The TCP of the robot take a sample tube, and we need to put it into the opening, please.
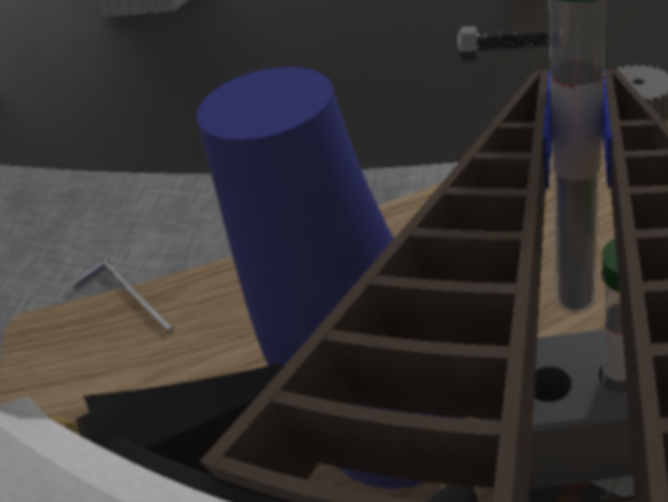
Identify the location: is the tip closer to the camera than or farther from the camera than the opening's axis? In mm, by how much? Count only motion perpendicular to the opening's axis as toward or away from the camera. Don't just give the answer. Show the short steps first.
Tip at [575, 300], opening at [549, 384]
Gap along the axis ≈ 25.3 mm
Pushed straight in, it lands at [576, 349]
Its miss has a component of 32.9 px farther from the camera
Scale that way ≈ 2.64 px/mm
Offset = 32.9 / 2.64 = 12.5 mm
So: farther, 12.5 mm
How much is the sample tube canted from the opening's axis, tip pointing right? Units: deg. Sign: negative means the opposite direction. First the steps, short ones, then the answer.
Tip at [575, 300]
50 mm back along its center line: [576, 158]
If it were straight, that would be at [573, 160]
The difference has a component of 3.8 px right
At about 4.43 px/mm, that's 3.8 / 4.43 = 0.9 mm
Its top leans asin(0.9 / 50) = 1° that way, so its tip points left
So: -1
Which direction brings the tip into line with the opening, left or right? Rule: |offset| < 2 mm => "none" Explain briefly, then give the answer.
Tip at [575, 300], opening at [549, 384]
Gap along the axis ≈ 25.3 mm
Pushed straight in, it lands at [576, 349]
Its miss has a component of 29.2 px right
Scale that way ≈ 3.38 px/mm
Offset = 29.2 / 3.38 = 8.6 mm
So: left
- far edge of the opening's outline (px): [548, 366]
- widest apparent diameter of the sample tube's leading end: 36 px
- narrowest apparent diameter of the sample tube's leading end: 26 px
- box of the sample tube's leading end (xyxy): [557, 287, 593, 313]
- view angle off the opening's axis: 31 deg
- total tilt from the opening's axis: 1 deg
